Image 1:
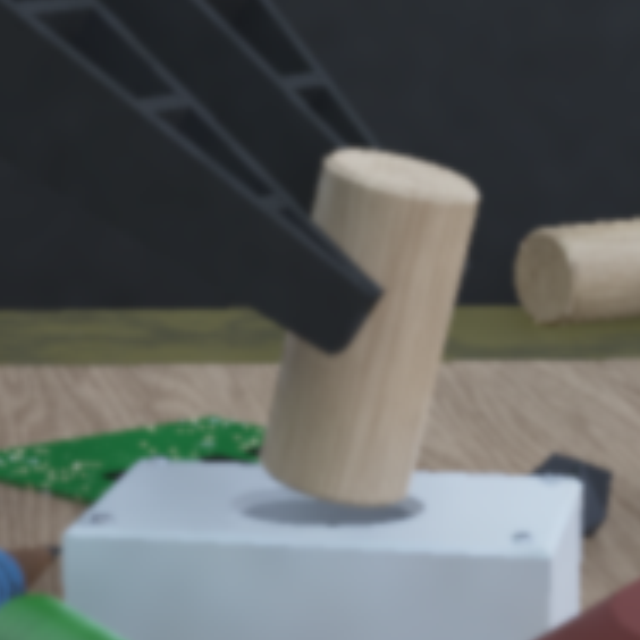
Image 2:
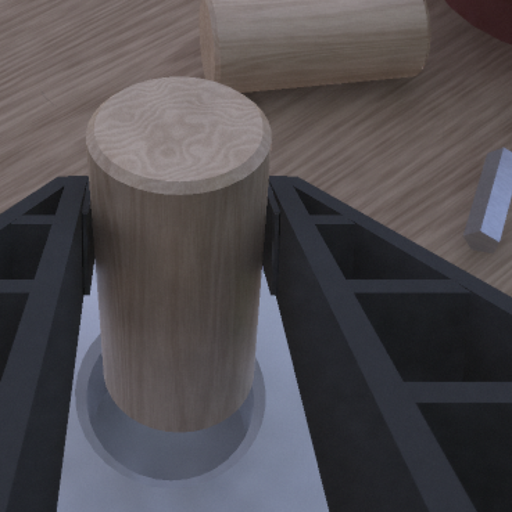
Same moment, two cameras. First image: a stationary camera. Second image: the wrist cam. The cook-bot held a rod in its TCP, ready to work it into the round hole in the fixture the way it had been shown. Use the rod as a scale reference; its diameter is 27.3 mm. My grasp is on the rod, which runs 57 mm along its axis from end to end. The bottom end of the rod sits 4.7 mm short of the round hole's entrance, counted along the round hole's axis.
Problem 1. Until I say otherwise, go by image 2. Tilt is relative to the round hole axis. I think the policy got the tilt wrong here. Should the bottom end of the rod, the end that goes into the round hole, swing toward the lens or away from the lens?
away

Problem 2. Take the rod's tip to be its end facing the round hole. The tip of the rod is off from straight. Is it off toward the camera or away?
toward

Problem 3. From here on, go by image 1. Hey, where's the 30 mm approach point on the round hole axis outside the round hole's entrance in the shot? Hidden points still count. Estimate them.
(329, 338)

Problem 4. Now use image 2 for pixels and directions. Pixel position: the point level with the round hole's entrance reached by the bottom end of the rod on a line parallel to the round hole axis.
(177, 381)

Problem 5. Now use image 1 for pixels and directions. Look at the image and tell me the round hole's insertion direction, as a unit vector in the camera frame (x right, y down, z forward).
[-0.02, 0.96, 0.27]

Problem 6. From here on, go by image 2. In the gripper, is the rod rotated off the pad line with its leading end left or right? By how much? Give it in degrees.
1° right

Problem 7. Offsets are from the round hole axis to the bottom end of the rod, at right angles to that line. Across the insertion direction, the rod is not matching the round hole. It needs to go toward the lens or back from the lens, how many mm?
Toward the lens, 1.8 mm.

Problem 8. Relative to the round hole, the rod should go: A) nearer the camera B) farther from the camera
A

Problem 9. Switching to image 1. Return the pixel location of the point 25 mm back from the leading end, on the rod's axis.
(363, 348)

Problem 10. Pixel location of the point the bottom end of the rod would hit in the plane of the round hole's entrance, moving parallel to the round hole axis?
(332, 507)

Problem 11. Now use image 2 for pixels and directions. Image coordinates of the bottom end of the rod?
(178, 370)

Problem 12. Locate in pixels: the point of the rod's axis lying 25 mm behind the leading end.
(178, 276)

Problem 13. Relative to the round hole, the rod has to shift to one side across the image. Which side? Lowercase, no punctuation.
left

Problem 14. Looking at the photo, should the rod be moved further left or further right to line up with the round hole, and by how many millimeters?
Further left, 1.3 mm

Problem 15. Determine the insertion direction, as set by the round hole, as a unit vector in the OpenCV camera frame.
[0.00, 0.66, 0.75]

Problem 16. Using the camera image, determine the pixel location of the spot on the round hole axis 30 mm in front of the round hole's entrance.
(173, 312)

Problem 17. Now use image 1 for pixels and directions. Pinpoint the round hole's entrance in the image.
(327, 505)

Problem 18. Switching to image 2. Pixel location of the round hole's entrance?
(170, 390)

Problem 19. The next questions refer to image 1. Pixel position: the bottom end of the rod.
(332, 481)

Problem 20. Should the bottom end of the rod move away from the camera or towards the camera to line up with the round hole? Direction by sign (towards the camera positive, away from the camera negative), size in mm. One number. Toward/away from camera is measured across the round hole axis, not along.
-2.1

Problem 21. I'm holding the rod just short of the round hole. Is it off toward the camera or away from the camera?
It's off toward the camera.

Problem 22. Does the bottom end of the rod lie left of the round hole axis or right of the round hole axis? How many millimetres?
0.8 mm right

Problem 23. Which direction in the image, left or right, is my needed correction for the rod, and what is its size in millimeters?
Left, 0.8 mm
